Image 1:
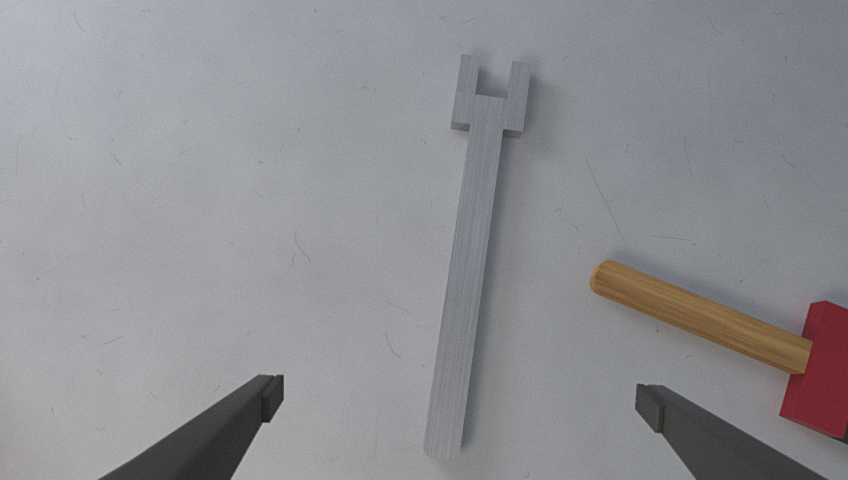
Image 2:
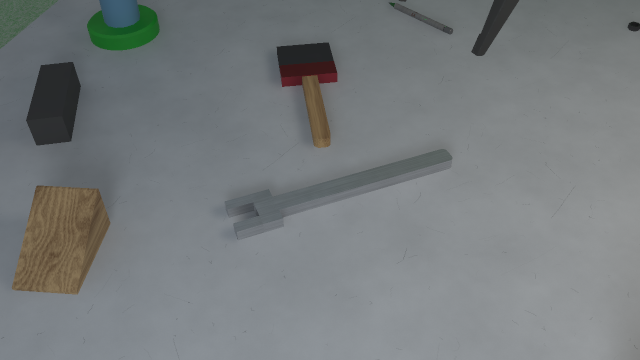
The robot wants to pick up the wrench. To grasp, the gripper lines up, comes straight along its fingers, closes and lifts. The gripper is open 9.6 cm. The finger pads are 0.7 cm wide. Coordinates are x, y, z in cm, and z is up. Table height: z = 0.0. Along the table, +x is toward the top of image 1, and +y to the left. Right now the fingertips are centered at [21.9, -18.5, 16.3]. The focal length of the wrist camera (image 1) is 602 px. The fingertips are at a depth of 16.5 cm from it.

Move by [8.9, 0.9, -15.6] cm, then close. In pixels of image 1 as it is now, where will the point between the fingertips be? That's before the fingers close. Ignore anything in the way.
[425, 222]

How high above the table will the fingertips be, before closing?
0.7 cm

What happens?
It's held firmly, and lifts cleanly.
